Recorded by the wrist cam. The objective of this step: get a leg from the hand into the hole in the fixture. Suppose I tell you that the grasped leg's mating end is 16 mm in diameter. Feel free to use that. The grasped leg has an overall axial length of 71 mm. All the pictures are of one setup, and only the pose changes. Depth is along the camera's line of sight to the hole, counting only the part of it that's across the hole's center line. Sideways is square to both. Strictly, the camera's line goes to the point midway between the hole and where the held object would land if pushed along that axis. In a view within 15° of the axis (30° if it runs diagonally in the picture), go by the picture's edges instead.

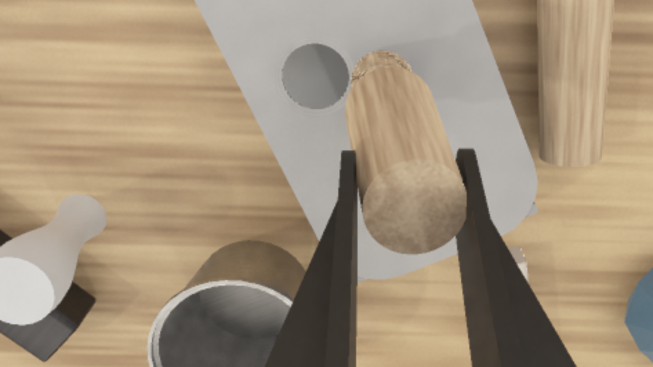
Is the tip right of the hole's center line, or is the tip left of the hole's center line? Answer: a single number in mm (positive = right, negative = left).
16.8

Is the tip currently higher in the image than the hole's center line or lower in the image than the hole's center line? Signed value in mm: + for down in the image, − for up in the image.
0.1

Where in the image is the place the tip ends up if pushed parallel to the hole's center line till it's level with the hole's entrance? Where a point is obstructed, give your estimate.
[381, 77]

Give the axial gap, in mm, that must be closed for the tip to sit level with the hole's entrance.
Hard to tell from nearly end-on: roughly 0 to 7 mm. A side view would help.

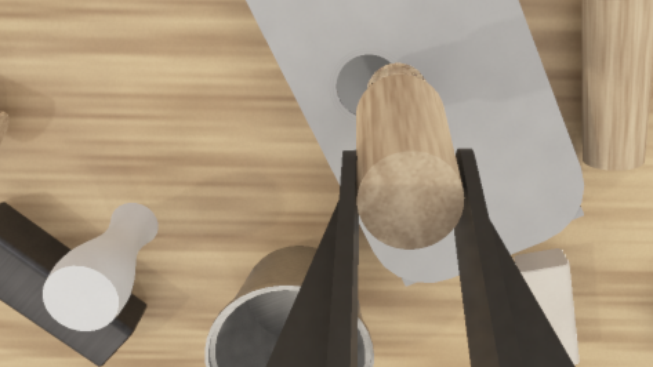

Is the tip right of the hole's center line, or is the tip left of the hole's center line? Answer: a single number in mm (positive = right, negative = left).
7.2

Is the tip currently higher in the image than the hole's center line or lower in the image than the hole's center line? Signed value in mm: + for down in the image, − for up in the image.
-0.1

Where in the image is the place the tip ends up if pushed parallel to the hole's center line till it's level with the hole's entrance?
[396, 86]

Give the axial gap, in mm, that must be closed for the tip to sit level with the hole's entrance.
Hard to tell from nearly end-on: roughly 0 to 11 mm. A side view would help.

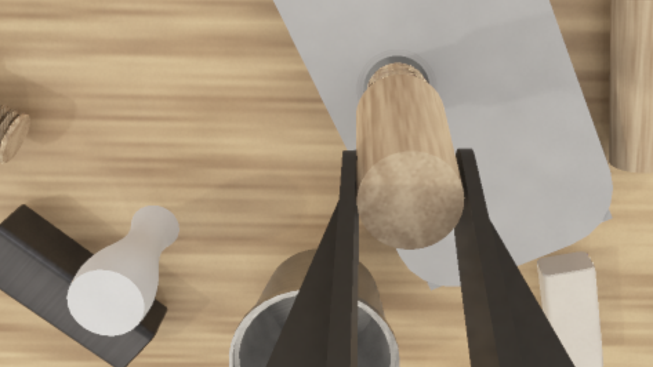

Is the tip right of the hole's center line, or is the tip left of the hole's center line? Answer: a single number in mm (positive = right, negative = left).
0.0

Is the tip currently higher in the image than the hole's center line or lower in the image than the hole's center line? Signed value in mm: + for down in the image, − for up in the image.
0.0

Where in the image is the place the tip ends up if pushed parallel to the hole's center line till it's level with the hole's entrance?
[396, 89]

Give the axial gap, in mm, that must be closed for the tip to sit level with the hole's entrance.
Hard to tell from nearly end-on: roughly 0 to 8 mm. A side view would help.

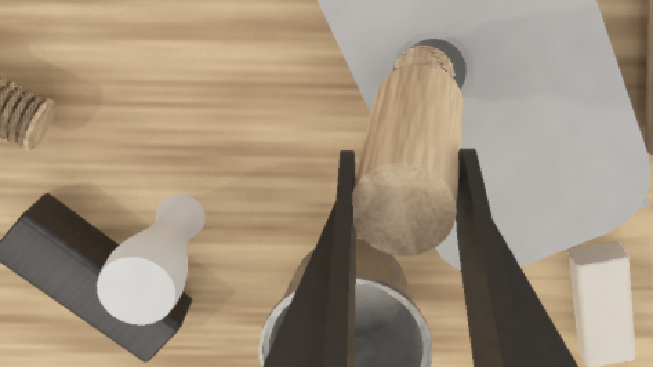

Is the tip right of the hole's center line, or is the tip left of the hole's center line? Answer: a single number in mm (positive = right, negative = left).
-2.4

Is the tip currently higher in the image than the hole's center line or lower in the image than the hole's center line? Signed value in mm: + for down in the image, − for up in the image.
0.2

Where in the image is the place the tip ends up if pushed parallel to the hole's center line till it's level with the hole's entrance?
[423, 73]

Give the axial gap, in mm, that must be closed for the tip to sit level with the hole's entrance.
Hard to tell from nearly end-on: roughly 0 to 6 mm. A side view would help.

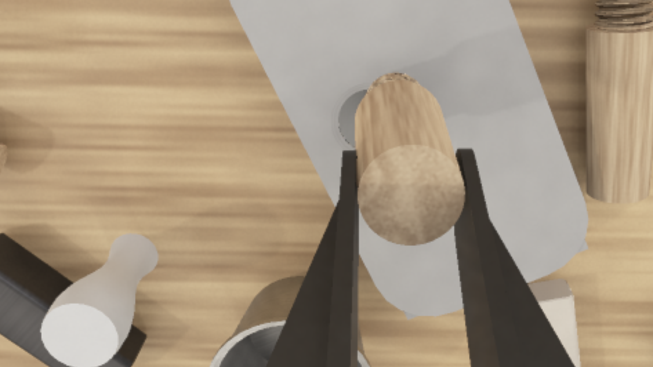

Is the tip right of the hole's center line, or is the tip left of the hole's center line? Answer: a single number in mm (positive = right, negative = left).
6.4

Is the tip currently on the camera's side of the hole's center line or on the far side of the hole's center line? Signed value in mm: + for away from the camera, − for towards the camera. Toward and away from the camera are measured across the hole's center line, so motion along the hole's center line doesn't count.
-5.2

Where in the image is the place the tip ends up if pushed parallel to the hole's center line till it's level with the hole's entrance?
[395, 101]

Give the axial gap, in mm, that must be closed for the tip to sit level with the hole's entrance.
0.5 mm

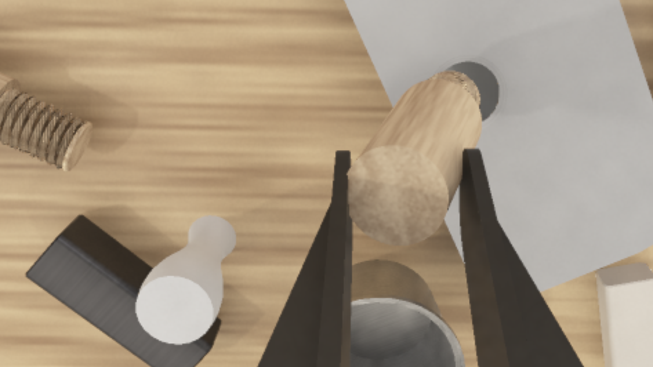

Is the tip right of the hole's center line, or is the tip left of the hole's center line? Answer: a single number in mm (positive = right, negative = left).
-4.7

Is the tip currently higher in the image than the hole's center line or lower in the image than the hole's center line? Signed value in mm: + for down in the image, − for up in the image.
0.6

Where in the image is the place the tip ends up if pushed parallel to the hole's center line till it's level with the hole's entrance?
[448, 97]

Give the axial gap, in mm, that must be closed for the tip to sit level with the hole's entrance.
Hard to tell from nearly end-on: roughly 0 to 9 mm. A side view would help.

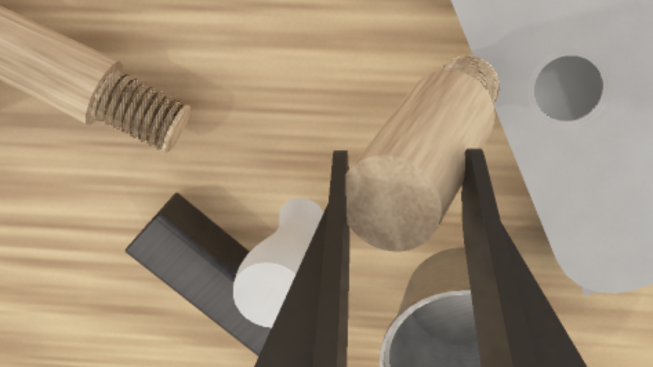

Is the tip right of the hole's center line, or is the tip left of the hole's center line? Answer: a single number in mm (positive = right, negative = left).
-22.7

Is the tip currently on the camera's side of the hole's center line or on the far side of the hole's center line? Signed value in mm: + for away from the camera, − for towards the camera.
-10.8

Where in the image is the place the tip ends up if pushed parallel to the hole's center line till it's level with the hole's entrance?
[468, 83]

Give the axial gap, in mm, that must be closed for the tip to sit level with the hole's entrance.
1.7 mm

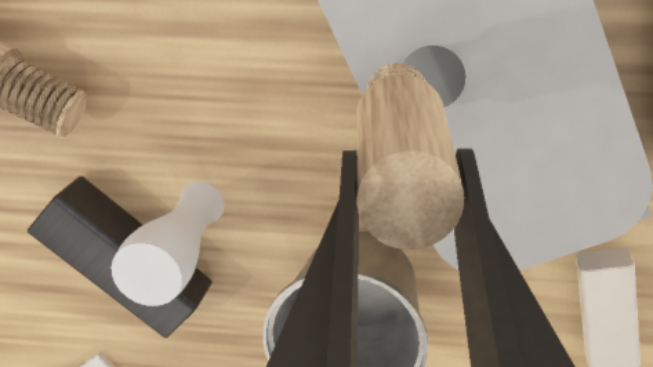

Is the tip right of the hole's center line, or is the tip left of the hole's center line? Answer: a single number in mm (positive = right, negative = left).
-8.1

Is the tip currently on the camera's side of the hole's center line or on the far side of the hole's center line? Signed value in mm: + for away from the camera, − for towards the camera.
4.0

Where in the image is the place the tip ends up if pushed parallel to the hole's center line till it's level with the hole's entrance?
[398, 86]

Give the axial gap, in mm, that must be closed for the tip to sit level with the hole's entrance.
5.0 mm
